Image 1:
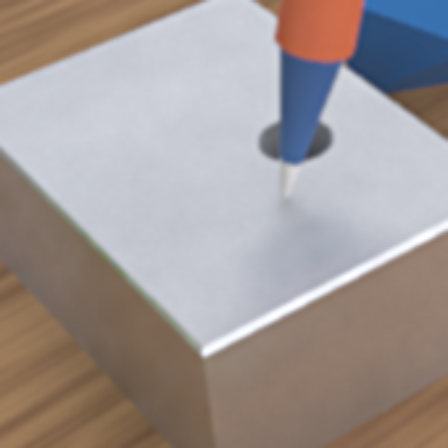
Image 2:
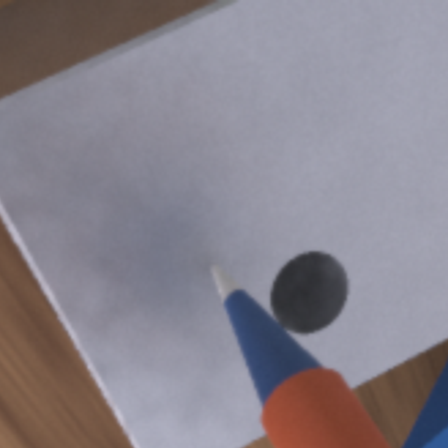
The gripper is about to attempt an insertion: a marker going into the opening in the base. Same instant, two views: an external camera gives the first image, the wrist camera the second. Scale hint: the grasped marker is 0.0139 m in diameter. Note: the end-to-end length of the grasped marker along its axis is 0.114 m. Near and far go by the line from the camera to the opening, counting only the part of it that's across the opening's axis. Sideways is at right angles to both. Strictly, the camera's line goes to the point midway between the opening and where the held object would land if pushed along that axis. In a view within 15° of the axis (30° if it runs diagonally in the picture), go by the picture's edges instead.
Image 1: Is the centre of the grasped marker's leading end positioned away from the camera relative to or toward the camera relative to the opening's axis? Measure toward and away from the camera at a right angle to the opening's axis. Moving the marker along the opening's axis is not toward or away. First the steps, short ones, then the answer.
Image 1: leading end at (284, 196), opening at (295, 139)
Image 2: leading end at (215, 268), opening at (310, 293)
Let g be the gap along the axis, d the offset away from image 1's camera, and s the offset to the right in image 1
s ≈ -3.1 mm
In image 1 it looks -9.9 mm out along the axis: 0.81 g + 0.59 d = -9.9
In image 2 it looks -7.8 mm across the axis (right is positive): 0.59 d - 0.81 s = -7.8
Solving: g = 0.5 mm, d = -17.5 mm
So: Toward
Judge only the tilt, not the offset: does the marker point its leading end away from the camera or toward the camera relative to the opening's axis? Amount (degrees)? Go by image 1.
Toward, 8°
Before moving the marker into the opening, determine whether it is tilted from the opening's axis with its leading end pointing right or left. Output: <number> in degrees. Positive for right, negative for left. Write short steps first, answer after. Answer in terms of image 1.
Leading end at (284, 196)
30 mm back along its center line: (313, 46)
If it were straight, that would be at (269, 57)
The difference has a component of 44.4 px right
At about 5.87 px/mm, that's 44.4 / 5.87 = 7.6 mm
Its rear end leans asin(7.6 / 30) = 15° that way, so its leading end points left
So: -15
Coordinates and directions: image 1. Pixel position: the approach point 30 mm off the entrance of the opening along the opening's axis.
(282, 3)
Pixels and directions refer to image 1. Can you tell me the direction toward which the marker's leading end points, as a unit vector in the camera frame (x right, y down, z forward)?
[-0.19, 0.89, 0.42]
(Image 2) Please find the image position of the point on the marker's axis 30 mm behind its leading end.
(302, 401)
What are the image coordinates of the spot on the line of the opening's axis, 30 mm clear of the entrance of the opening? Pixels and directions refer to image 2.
(391, 378)
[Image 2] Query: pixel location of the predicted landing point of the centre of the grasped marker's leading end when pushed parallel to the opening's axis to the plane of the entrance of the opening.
(214, 267)
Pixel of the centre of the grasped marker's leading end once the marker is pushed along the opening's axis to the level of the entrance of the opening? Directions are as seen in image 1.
(284, 198)
